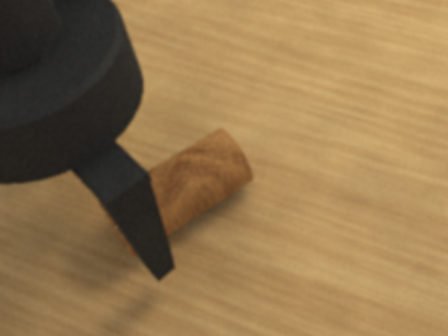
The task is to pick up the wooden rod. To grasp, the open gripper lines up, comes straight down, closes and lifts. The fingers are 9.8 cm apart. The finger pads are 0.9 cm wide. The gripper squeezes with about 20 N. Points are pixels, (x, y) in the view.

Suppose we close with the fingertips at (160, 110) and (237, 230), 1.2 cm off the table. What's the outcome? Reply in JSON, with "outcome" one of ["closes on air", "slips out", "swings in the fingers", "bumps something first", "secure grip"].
{"outcome": "secure grip"}
